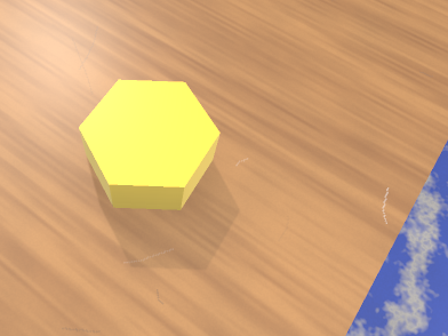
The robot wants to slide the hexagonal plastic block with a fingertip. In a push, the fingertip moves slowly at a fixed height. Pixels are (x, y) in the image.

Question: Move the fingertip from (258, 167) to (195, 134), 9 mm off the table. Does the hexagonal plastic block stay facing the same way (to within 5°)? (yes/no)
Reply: no
